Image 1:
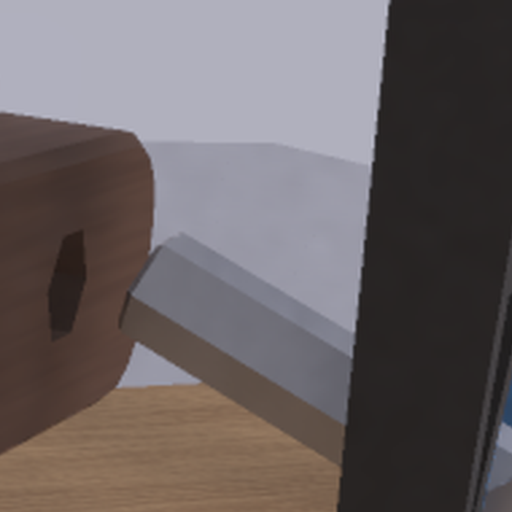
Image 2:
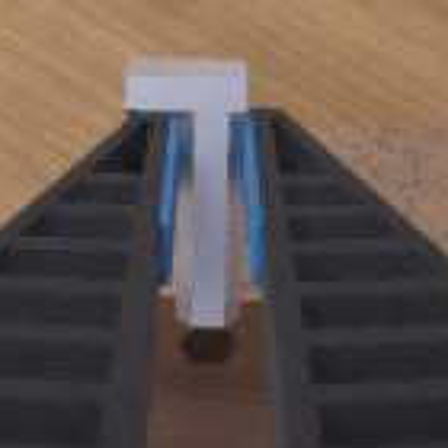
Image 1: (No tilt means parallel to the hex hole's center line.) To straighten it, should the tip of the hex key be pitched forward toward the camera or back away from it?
The tip should be pitched back away from the camera.
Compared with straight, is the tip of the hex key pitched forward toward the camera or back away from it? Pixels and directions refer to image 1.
The tip is pitched forward toward the camera.
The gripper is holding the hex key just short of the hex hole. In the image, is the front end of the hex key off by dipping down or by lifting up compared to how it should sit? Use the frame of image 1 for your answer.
up
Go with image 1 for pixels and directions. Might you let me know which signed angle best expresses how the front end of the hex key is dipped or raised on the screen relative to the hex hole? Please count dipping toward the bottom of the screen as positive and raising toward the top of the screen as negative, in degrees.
-21°
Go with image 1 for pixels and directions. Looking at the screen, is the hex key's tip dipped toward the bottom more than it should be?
No
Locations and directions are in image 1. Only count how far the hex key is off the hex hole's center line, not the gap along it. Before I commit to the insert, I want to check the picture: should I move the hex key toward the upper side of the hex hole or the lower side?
Move it toward the lower side in the picture.
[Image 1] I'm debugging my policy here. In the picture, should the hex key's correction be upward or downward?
Downward
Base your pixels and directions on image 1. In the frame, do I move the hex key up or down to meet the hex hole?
down
